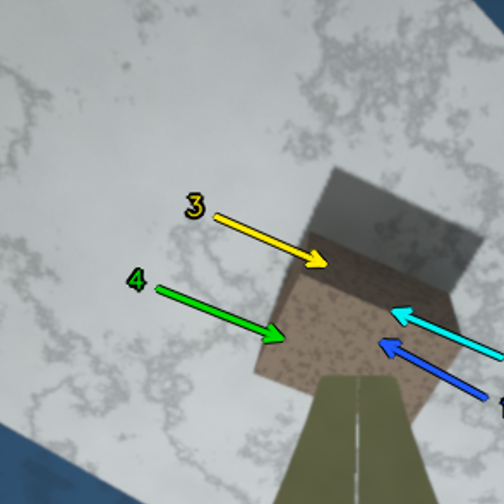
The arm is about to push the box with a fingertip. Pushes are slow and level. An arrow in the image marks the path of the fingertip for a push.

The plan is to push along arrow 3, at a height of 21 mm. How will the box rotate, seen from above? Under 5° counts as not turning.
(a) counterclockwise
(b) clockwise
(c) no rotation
b
